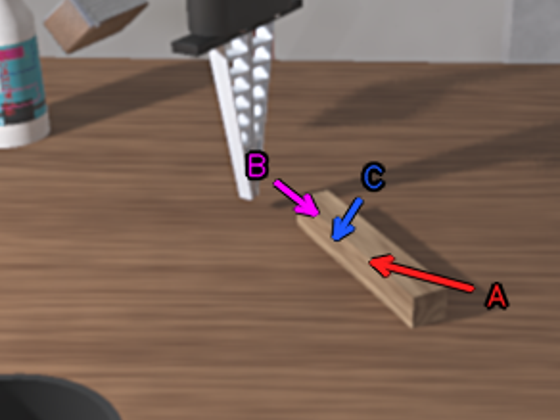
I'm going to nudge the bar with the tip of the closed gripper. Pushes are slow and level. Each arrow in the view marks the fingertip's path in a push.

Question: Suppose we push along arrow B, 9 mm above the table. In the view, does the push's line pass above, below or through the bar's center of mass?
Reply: Through it

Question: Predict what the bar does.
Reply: It slides along with almost no turn.
